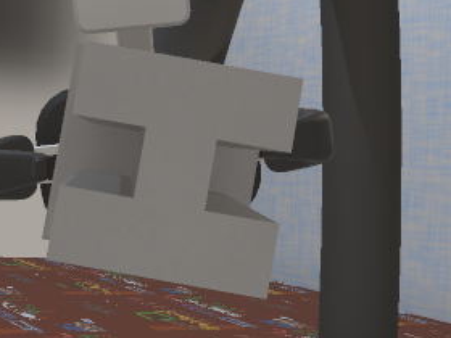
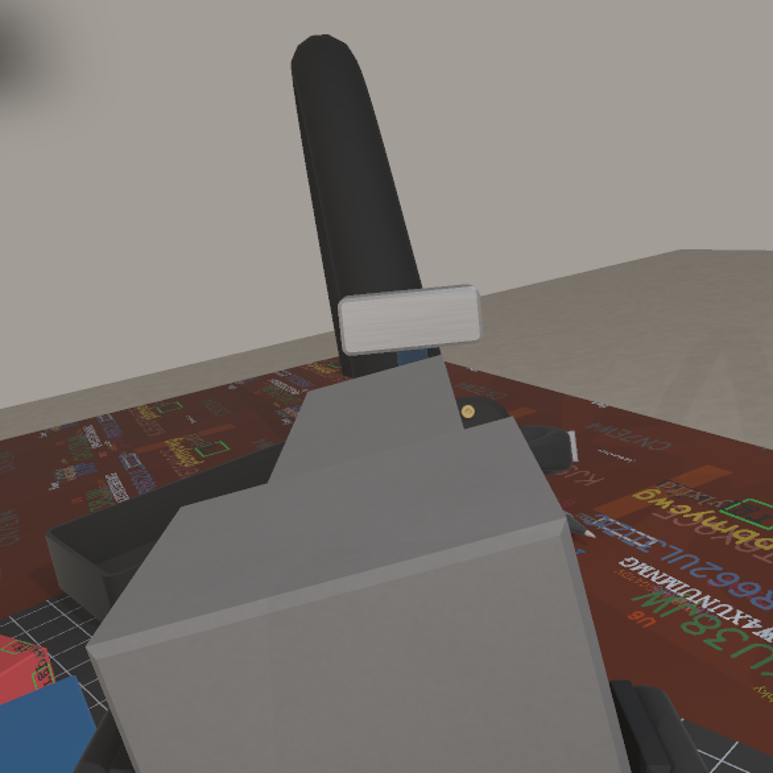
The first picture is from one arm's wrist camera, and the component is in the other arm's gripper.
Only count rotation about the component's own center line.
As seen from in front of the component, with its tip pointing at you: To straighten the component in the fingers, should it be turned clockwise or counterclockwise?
Counterclockwise
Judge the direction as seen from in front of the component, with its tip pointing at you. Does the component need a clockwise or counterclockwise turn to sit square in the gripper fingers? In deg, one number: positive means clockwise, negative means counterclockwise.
-16
